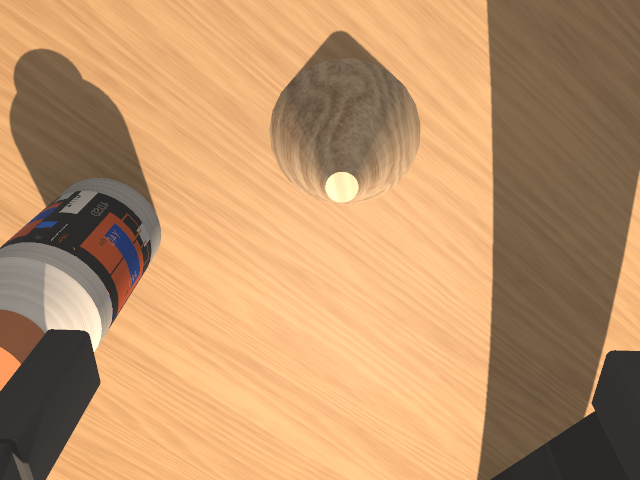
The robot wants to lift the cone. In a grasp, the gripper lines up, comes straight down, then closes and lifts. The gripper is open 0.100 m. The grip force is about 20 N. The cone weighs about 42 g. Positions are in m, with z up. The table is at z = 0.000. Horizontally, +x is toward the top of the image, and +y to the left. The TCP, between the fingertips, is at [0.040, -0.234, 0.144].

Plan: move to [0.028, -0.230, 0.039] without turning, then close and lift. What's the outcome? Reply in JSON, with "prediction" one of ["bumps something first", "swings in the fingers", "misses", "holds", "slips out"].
{"prediction": "slips out"}
